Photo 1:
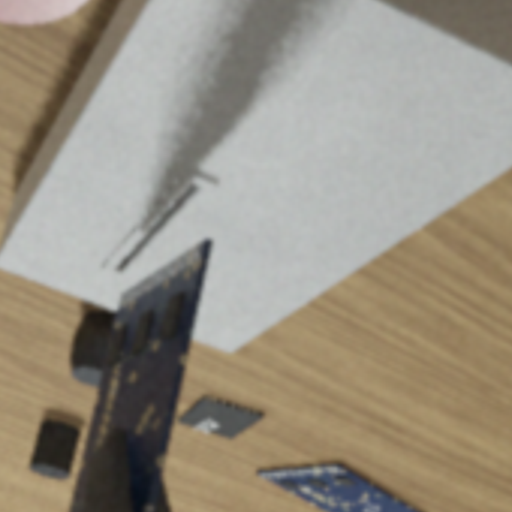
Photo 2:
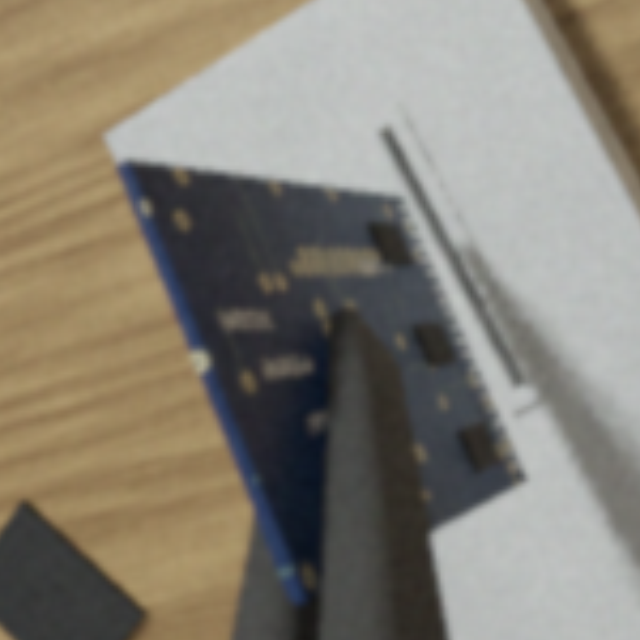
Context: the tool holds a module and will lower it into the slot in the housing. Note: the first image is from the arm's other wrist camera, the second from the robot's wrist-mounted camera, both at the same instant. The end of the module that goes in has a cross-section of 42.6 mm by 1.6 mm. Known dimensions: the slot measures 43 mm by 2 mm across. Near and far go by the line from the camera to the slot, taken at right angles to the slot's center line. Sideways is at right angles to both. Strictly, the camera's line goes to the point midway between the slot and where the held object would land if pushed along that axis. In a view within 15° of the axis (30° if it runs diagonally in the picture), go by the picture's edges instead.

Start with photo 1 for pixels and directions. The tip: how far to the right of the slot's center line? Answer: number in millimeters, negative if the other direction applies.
4
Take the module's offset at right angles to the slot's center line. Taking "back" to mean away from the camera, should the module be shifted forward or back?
back
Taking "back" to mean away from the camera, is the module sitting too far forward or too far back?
too far forward
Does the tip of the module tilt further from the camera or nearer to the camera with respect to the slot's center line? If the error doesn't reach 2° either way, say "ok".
Nearer
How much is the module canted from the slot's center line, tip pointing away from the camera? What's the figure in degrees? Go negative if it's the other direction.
-8
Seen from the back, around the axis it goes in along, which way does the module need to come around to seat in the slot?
Counterclockwise
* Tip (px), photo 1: (162, 269)
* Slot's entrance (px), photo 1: (153, 232)
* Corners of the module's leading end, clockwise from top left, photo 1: (121, 292), (205, 236), (213, 239), (128, 294)
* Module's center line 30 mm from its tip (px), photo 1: (129, 410)
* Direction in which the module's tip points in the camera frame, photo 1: [0.23, -0.94, 0.26]
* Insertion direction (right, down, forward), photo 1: [0.22, -0.89, 0.39]
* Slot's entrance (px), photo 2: (452, 258)
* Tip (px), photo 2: (460, 337)
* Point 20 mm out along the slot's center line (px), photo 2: (415, 273)
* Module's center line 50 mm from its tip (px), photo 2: (298, 362)
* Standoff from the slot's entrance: 14 mm
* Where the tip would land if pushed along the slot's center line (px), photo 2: (482, 323)
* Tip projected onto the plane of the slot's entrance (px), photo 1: (175, 212)
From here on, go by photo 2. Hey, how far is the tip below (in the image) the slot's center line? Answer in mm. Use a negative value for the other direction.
11
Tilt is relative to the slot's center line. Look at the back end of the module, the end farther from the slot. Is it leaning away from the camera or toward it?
Away
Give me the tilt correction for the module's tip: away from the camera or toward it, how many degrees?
Away from the camera, 2°
